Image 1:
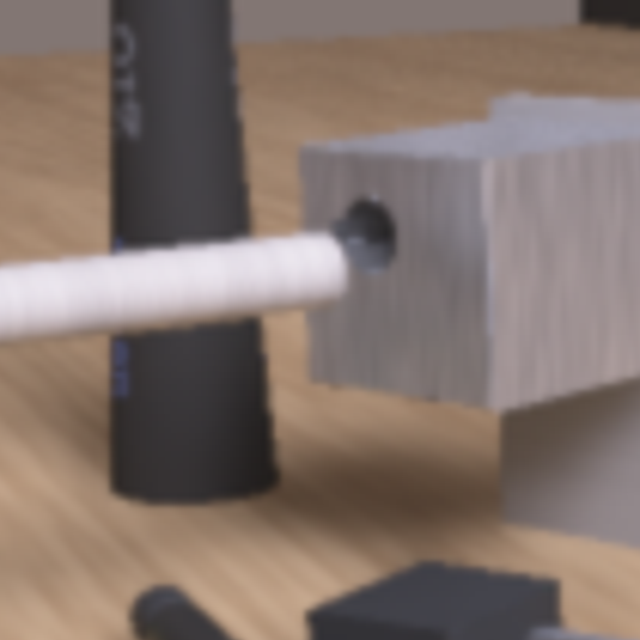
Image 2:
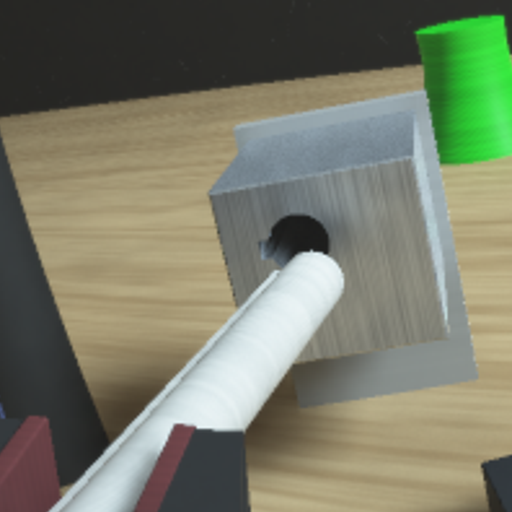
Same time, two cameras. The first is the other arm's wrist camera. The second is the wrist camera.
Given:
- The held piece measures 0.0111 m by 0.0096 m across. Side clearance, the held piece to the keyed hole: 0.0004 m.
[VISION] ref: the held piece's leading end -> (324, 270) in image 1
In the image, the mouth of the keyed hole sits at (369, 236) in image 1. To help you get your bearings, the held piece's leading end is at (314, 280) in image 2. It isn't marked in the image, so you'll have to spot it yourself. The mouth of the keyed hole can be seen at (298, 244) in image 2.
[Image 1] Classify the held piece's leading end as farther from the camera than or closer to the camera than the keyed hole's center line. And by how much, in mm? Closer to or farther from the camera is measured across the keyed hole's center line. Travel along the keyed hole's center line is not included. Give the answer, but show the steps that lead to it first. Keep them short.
Image 1: tip at (324, 270), keyed hole at (369, 236)
Image 2: tip at (314, 280), keyed hole at (298, 244)
Let g be the gap along the axis, d the offset away from image 1's camera, and s the offset downward in image 1
s ≈ 3.4 mm
In image 1 it looks 6.4 mm out along the axis: 0.71 g + 0.7 d = 6.4
In image 2 it looks 4.2 mm across the axis (right is positive): -0.73 d + 0.69 s = 4.2
Solving: g = 11.5 mm, d = -2.5 mm
So: 2.5 mm closer

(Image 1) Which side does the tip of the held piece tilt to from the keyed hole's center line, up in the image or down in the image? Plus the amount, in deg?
3° down

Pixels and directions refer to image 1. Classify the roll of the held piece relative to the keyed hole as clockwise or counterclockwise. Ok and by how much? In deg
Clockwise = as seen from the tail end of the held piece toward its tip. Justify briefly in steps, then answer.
Across its tip, its midline runs from (321, 305) to (326, 235)
Matched to the keyed hole, that would run from (325, 307) to (323, 233)
So it's rolled about 10° clockwise
So: 10° clockwise

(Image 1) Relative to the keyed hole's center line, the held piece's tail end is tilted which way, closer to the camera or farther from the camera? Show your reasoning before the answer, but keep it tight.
If it were straight, the held piece would be seen about 47° from end-on
It's seen about 57° from end-on
Its tail end leans 57 - 47 = 10° farther from the camera, so its tip points closer to the camera
So: farther

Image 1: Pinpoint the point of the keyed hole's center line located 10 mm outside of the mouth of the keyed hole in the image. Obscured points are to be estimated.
(314, 245)

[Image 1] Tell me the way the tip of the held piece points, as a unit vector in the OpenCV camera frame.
[0.81, -0.12, 0.57]

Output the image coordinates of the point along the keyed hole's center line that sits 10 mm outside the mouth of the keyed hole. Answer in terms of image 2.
(291, 263)

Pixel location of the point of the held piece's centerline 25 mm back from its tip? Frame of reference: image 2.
(260, 346)

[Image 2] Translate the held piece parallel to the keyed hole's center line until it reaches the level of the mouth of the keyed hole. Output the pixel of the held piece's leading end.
(320, 256)

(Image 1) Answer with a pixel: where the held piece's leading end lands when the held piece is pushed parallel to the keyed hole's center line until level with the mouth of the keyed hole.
(386, 259)
